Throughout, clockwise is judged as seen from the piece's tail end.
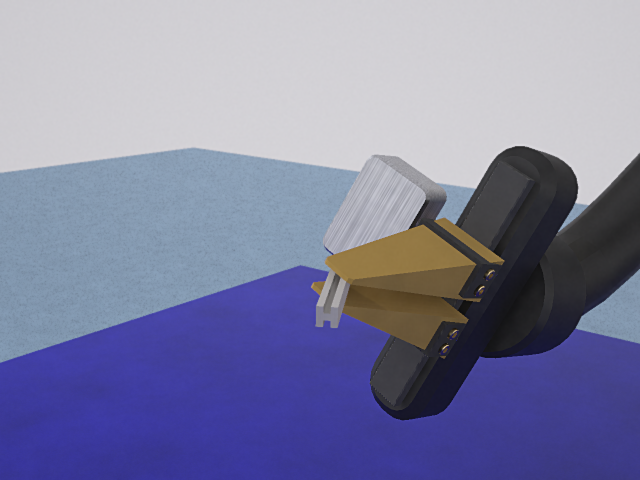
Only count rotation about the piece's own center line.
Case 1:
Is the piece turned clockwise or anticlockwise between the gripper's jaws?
Clockwise
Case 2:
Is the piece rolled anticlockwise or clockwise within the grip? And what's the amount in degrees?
26 degrees clockwise
